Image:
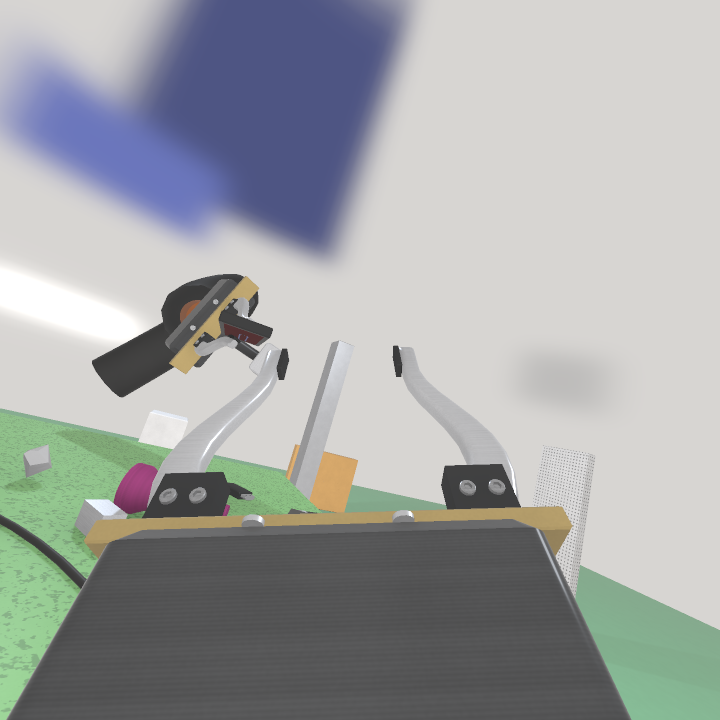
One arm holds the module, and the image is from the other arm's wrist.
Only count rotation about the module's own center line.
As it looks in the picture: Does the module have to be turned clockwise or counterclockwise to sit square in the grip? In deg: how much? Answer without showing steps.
clockwise, 19 degrees
